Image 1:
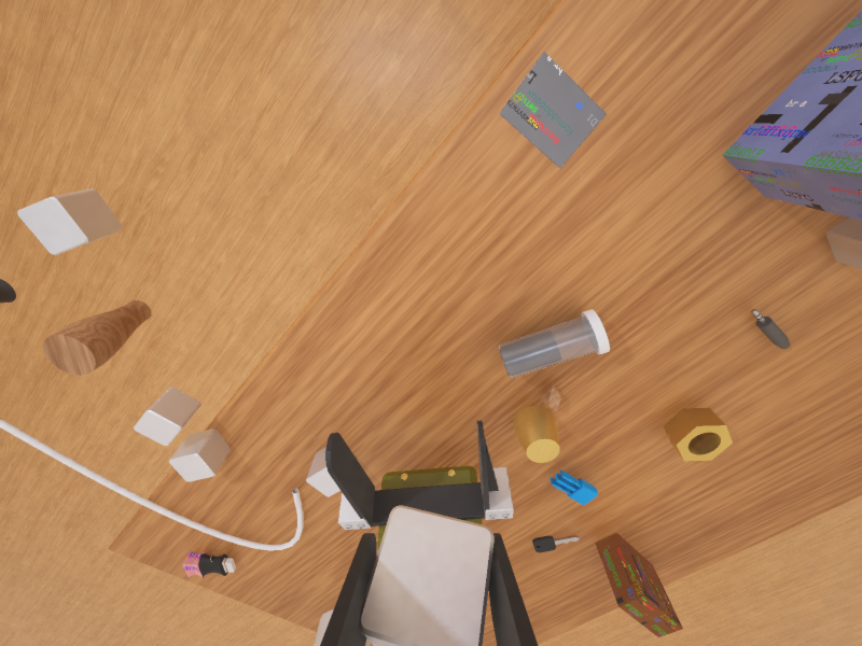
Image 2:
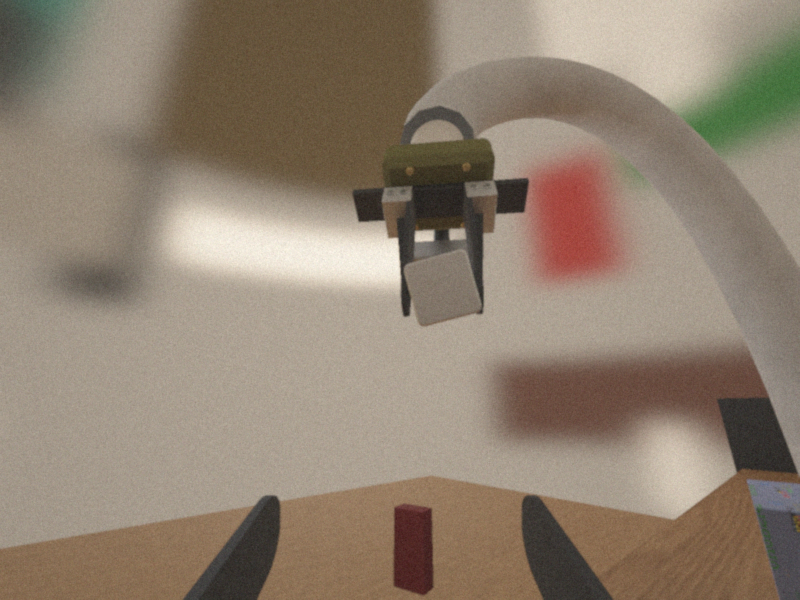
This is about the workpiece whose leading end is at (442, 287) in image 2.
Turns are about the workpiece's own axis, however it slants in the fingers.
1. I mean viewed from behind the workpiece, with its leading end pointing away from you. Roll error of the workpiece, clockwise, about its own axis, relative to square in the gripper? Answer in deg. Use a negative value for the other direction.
13
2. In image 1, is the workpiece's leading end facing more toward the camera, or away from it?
Away
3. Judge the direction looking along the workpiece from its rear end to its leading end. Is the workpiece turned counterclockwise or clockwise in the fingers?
Clockwise
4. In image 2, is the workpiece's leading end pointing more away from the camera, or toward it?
Toward
